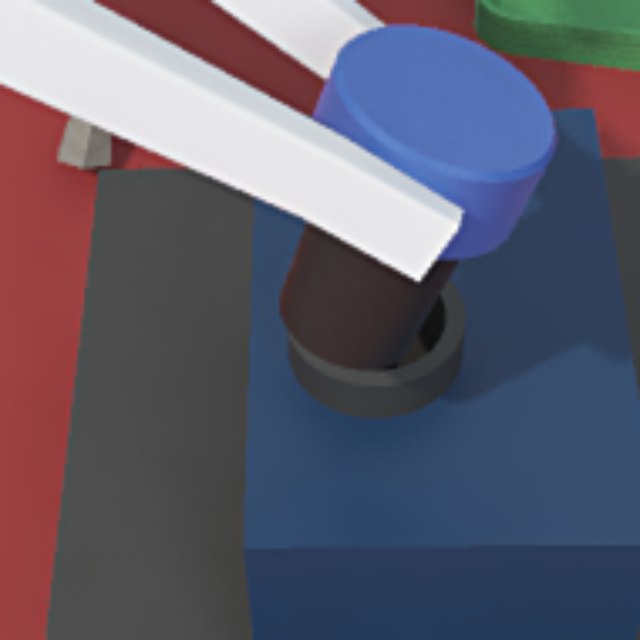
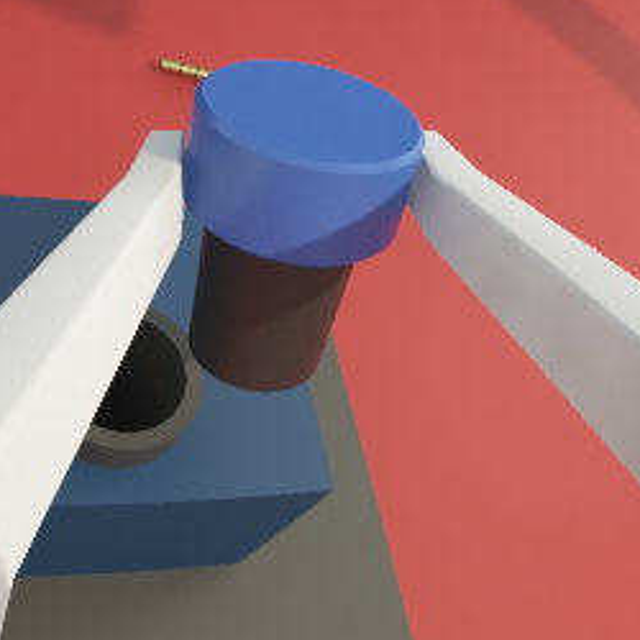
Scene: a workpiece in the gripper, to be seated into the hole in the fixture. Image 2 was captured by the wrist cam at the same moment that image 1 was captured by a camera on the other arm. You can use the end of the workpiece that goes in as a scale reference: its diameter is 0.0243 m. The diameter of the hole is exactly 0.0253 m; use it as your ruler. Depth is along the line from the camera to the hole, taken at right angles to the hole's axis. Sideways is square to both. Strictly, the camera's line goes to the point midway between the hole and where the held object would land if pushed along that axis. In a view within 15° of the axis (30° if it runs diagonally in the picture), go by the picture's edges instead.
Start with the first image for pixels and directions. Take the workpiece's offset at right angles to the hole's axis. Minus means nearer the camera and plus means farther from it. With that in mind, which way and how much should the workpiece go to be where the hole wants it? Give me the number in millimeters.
+18.0 mm
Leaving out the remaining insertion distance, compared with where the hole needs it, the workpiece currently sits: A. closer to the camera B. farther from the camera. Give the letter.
A
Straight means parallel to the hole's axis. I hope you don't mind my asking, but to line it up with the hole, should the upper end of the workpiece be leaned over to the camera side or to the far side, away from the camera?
Camera side
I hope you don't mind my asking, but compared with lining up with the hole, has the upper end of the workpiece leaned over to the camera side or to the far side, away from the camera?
Far side
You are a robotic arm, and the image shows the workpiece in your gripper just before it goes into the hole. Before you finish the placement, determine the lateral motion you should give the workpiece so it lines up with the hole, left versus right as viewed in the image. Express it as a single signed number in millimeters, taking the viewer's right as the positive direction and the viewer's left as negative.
+5.2 mm
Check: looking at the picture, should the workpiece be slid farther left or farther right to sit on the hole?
Farther right
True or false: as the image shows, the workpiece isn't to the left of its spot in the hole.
False
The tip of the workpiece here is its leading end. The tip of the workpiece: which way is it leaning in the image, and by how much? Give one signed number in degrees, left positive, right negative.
19°
